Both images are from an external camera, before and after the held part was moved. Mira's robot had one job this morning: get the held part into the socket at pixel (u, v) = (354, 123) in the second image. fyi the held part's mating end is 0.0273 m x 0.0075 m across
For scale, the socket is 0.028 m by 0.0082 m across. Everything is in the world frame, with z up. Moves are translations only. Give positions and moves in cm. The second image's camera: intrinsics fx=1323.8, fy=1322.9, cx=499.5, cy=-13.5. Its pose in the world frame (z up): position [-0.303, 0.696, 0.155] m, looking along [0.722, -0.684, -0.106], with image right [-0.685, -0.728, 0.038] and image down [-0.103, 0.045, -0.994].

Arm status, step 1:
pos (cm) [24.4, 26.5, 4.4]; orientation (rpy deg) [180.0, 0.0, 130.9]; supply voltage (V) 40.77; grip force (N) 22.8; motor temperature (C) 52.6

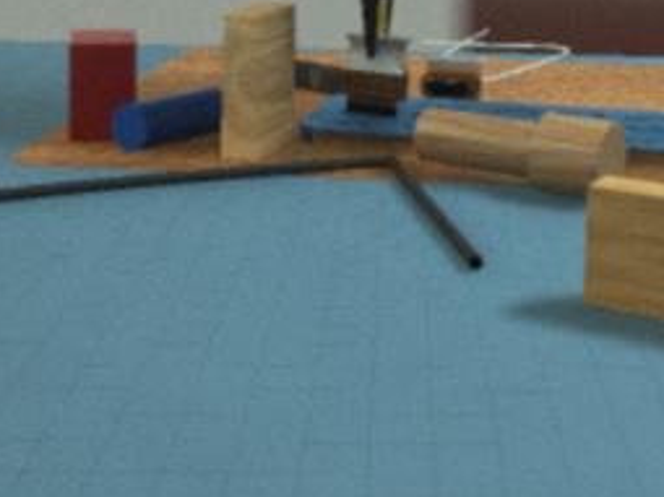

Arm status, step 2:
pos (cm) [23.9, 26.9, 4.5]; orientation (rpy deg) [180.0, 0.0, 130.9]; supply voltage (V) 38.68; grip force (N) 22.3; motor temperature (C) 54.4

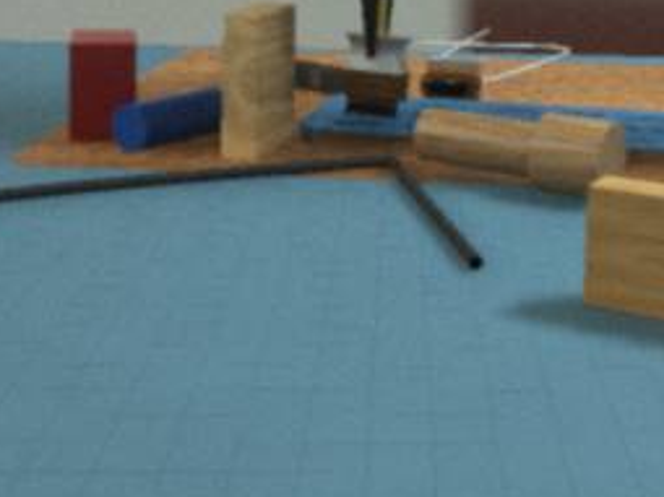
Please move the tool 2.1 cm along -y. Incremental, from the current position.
[0.0, -2.1, 0.0]

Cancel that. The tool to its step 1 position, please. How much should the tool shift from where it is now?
[0.5, -0.4, -0.1]
